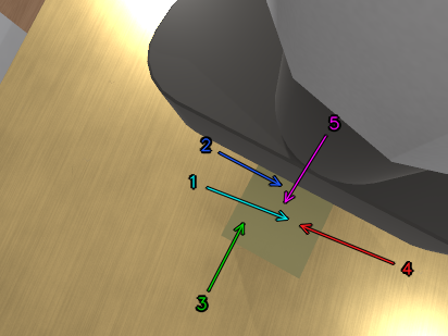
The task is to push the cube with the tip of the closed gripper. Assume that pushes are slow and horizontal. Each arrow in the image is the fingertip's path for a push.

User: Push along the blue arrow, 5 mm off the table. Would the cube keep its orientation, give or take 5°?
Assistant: No.
